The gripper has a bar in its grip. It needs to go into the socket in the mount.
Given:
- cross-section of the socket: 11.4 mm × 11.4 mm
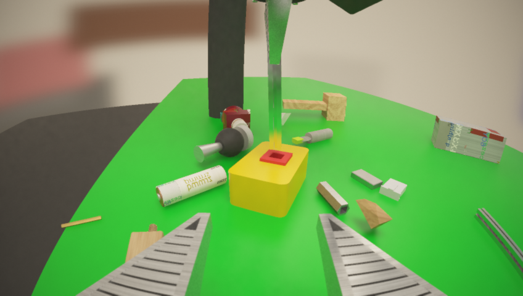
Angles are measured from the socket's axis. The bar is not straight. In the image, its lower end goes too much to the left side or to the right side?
right
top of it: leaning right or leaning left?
left
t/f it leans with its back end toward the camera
true
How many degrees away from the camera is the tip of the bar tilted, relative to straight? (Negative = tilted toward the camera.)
8°
